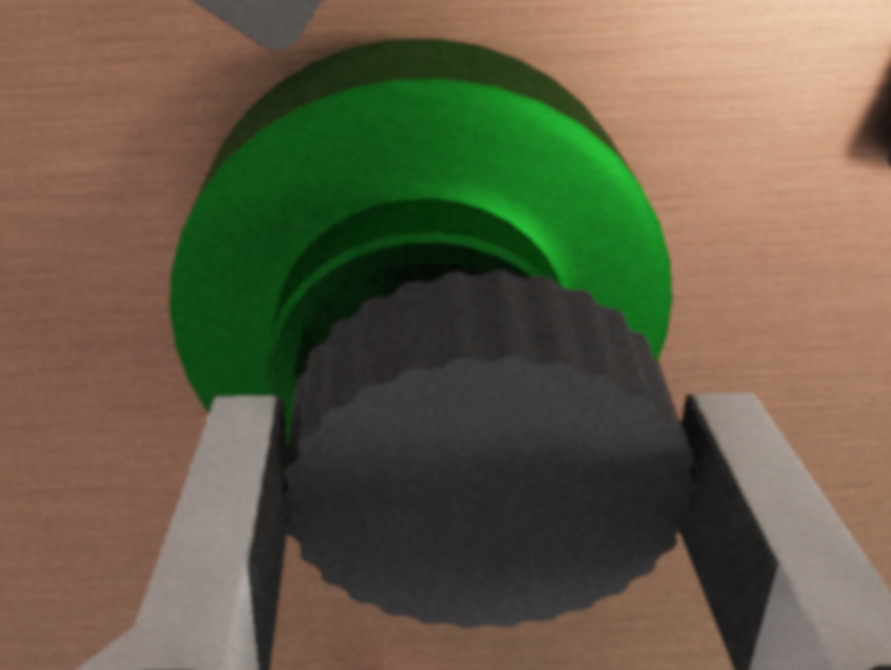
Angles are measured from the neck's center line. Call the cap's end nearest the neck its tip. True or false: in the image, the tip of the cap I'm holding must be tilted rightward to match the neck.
False
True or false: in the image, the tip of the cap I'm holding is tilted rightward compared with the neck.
True
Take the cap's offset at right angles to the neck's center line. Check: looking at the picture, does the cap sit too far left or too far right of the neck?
Too far right
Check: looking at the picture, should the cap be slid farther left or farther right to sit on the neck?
Farther left
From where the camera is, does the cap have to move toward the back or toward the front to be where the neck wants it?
front
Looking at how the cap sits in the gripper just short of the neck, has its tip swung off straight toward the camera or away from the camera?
Its tip has swung 7° toward the camera.
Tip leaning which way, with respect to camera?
Toward the camera.
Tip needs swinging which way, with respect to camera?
Away from the camera.
